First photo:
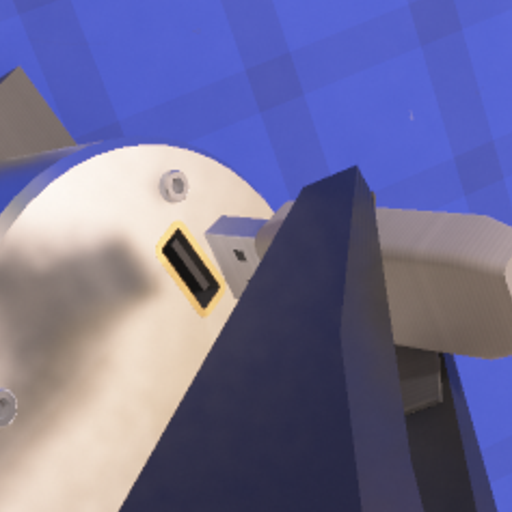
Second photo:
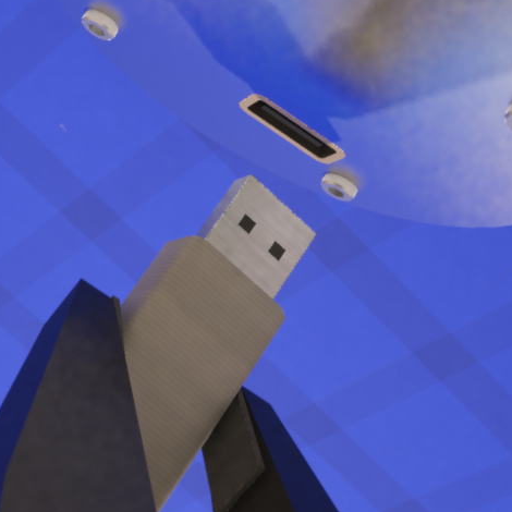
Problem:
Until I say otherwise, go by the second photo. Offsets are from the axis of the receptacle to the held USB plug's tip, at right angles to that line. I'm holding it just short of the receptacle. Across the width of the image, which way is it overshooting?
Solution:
To the right.
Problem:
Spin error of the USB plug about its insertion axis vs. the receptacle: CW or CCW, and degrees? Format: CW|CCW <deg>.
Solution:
CW 6
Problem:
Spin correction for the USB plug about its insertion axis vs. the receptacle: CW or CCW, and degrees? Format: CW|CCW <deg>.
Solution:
CCW 6
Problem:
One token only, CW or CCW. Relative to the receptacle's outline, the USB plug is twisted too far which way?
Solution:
CW
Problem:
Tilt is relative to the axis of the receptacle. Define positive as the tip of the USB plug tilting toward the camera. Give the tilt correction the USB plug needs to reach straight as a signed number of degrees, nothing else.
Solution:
7
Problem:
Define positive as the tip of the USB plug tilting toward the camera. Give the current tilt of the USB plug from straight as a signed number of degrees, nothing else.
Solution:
-7
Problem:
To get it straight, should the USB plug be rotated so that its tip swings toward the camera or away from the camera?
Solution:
Toward the camera
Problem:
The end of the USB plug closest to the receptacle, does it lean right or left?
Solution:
It leans right.
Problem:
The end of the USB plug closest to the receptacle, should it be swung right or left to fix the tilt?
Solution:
It should be swung left.
